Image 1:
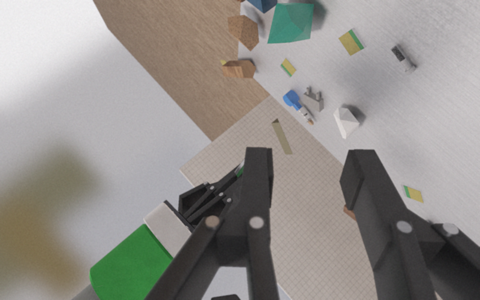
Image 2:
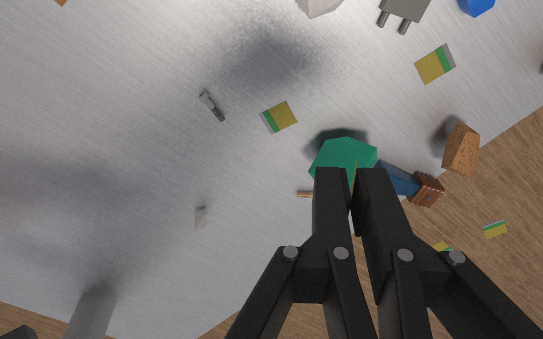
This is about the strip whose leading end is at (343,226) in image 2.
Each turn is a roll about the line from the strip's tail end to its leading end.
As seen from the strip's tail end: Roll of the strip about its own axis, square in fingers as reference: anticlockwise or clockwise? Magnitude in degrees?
clockwise, 15°
